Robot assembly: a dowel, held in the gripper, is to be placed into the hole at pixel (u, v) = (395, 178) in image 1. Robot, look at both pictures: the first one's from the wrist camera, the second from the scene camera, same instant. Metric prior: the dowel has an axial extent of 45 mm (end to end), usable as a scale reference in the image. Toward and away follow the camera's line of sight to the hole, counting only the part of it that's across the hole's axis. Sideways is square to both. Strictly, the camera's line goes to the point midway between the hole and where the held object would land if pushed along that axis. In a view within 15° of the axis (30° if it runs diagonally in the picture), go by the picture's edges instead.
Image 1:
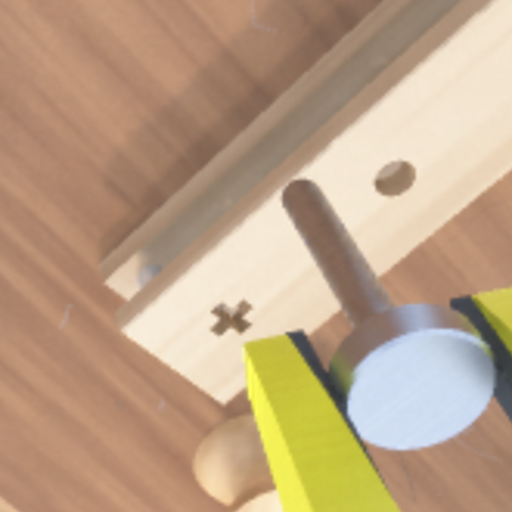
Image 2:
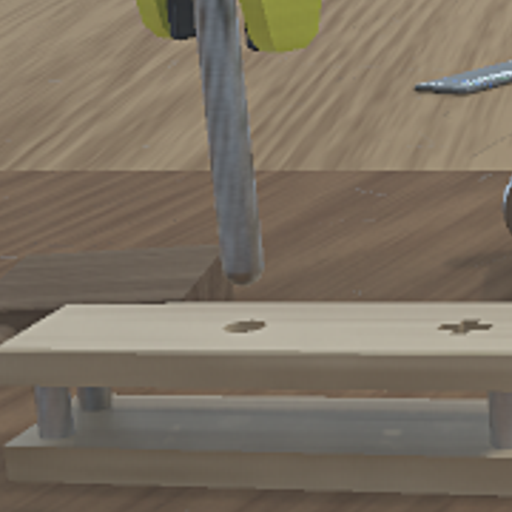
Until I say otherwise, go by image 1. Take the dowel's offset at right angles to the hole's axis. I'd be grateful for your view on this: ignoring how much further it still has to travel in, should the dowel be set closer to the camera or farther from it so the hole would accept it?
farther
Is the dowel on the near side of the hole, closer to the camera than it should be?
Yes
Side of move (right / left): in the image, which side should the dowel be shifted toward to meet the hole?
Right
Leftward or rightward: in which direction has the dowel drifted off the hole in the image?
Leftward
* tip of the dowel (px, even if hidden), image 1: (296, 188)
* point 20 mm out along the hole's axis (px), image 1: (450, 253)
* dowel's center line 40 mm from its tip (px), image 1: (405, 367)
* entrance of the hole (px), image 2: (244, 326)
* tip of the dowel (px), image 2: (245, 285)
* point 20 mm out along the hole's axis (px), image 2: (229, 181)
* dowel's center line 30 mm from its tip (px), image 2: (219, 48)
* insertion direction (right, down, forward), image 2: [0.10, 0.96, 0.25]
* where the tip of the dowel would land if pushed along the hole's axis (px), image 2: (253, 363)
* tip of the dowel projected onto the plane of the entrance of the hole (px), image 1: (274, 152)
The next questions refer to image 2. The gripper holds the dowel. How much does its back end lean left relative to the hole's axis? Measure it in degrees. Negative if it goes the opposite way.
0
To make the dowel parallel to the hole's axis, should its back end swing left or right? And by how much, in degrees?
0°
